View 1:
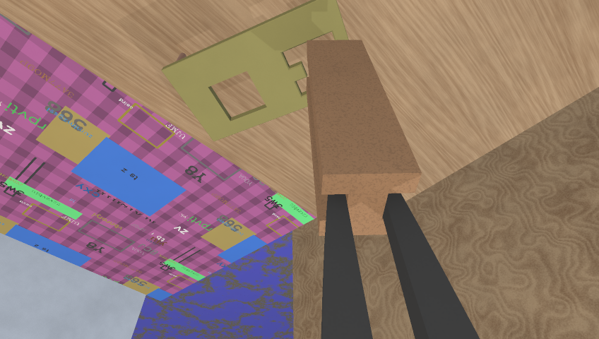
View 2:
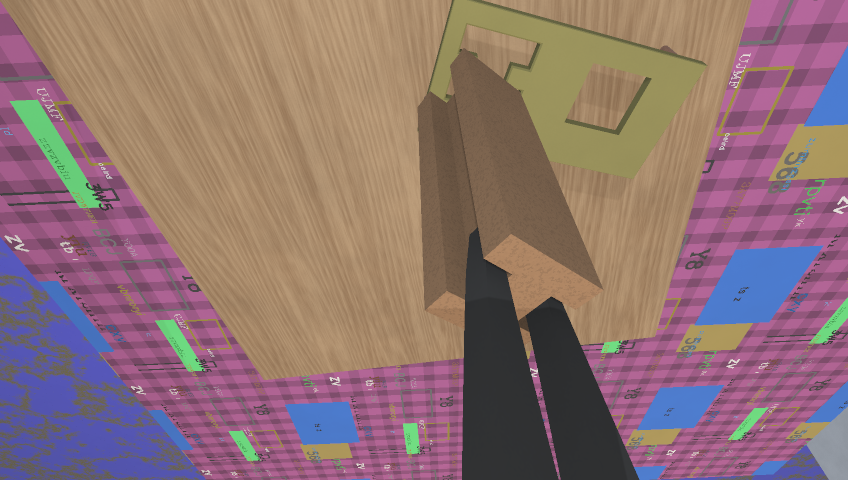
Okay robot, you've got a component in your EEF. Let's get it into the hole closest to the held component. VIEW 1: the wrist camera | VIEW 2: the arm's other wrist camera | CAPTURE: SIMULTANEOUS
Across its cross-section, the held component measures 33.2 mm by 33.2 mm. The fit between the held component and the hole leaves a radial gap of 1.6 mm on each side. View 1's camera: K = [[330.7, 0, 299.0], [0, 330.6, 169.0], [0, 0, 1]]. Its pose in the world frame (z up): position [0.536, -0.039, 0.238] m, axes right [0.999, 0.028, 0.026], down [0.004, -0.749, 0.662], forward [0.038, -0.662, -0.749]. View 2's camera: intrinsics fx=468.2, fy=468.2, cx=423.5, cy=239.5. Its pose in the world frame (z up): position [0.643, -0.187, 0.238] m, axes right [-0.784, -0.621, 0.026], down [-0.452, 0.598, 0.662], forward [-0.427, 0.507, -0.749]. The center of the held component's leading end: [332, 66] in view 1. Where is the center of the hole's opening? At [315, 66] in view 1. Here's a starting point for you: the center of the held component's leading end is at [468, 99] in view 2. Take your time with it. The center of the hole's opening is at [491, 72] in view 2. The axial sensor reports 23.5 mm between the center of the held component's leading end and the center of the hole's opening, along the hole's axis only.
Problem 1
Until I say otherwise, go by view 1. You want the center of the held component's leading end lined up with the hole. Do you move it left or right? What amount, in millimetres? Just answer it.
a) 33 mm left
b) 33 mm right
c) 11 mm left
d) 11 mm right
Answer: c
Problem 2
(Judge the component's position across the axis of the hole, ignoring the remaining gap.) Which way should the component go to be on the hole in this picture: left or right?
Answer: left
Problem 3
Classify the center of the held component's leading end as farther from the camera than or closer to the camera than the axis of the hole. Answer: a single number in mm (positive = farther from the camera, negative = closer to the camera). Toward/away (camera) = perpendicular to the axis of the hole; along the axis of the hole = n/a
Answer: -8
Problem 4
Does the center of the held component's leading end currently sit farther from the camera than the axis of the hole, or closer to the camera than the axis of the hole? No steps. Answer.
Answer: Closer
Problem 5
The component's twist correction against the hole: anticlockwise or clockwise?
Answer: The twist correction is anticlockwise.
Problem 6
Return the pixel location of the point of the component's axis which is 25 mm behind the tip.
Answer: [336, 84]
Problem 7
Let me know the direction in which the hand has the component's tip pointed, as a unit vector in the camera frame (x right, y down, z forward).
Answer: [-0.03, -0.66, 0.75]
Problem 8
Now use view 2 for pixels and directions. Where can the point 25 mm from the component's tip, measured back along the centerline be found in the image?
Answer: [474, 125]
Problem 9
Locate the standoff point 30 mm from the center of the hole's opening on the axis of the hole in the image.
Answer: [500, 99]
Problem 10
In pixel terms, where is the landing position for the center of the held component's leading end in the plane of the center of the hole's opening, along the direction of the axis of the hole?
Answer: [463, 78]
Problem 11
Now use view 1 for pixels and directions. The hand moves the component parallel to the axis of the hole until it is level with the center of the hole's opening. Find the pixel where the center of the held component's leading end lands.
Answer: [329, 51]
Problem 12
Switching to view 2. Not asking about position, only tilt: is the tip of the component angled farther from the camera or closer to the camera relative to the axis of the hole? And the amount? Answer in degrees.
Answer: 0°
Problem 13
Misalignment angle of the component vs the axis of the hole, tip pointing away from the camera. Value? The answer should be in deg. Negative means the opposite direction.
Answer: 0
